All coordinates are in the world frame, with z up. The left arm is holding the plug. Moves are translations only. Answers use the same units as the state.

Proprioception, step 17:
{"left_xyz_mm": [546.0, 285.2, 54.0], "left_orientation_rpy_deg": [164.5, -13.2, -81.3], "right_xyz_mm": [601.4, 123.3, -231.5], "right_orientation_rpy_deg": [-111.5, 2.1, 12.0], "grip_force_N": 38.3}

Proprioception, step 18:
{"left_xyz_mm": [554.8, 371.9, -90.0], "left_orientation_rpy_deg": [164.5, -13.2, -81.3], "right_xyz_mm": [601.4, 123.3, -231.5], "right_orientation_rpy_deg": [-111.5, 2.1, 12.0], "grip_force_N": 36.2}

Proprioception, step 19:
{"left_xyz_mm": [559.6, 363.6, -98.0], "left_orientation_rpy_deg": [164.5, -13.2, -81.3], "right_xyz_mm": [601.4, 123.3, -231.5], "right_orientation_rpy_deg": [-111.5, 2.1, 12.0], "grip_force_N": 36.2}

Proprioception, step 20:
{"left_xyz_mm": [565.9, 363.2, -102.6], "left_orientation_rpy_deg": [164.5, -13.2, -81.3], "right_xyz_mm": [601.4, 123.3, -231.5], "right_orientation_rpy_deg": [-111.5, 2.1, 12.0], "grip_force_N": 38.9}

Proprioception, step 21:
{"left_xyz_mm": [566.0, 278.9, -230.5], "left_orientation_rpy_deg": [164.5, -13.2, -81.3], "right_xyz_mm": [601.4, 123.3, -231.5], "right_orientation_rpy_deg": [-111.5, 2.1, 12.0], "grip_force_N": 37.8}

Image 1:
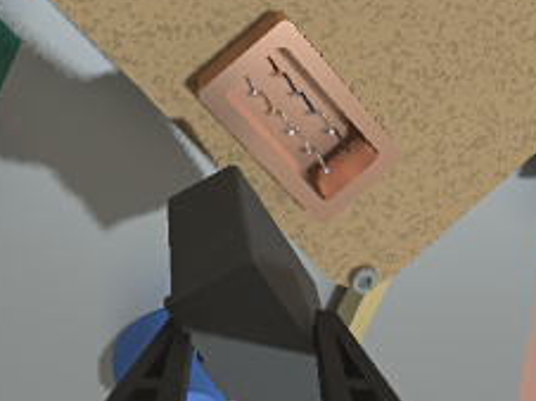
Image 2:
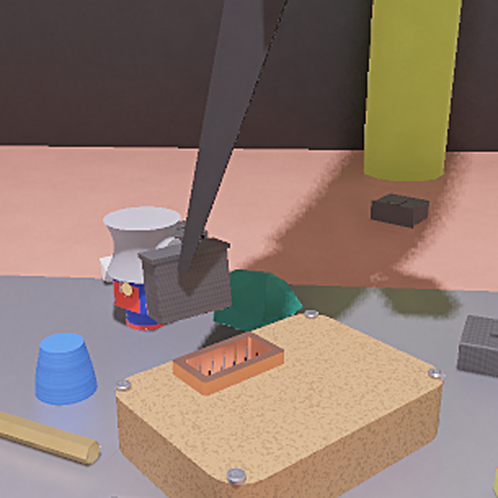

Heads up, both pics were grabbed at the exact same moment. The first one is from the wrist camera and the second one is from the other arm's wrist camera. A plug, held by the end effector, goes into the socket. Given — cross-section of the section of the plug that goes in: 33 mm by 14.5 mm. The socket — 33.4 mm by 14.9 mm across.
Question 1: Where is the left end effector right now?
[566.0, 278.9, -230.5]

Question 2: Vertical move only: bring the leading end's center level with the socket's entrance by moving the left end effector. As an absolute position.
[566.0, 278.9, -242.9]
